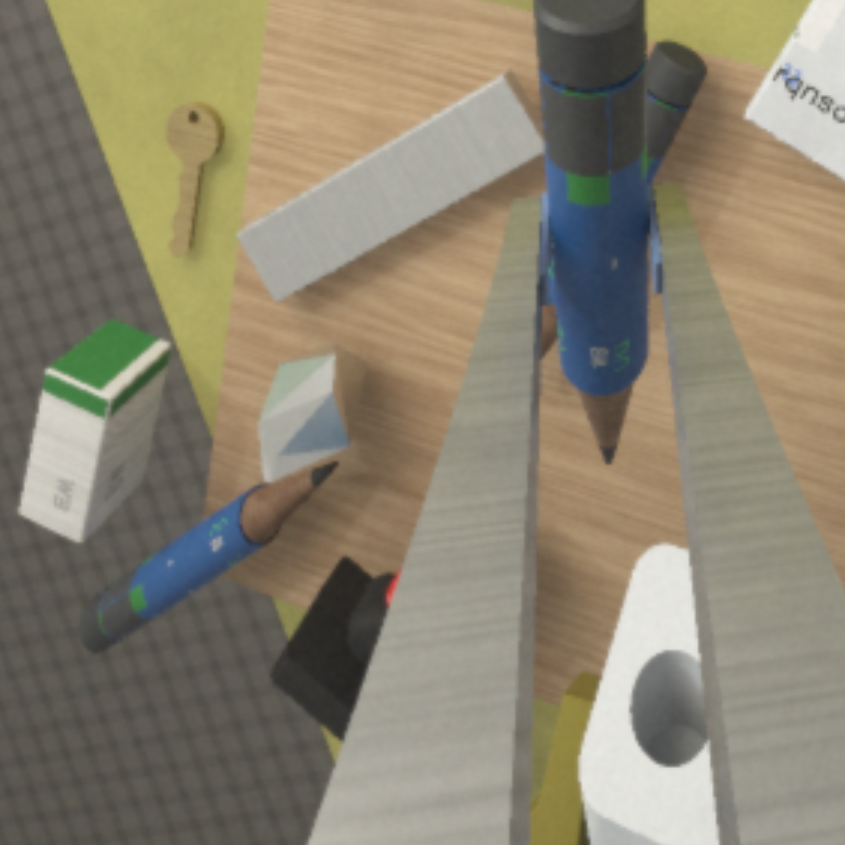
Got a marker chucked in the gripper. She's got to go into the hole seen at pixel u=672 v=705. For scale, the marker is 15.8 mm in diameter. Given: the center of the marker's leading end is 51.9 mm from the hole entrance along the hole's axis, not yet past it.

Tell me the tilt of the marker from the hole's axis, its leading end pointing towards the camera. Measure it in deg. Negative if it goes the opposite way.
-3

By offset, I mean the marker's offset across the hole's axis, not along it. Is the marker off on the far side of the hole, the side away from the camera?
Yes

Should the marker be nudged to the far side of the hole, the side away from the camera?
No

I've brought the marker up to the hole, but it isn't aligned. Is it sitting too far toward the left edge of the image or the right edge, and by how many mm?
The left edge, 8 mm

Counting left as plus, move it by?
-8 mm

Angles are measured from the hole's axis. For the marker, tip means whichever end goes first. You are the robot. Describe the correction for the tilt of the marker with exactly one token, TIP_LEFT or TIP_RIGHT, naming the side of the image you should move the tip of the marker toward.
TIP_RIGHT

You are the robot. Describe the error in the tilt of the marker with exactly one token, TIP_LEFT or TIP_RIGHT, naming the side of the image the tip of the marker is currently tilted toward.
TIP_LEFT
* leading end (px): (608, 460)
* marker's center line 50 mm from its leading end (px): (601, 285)
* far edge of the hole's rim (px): (666, 650)
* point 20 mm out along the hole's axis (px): (668, 649)
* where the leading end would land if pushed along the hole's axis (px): (625, 614)
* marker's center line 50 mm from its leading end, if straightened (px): (588, 272)
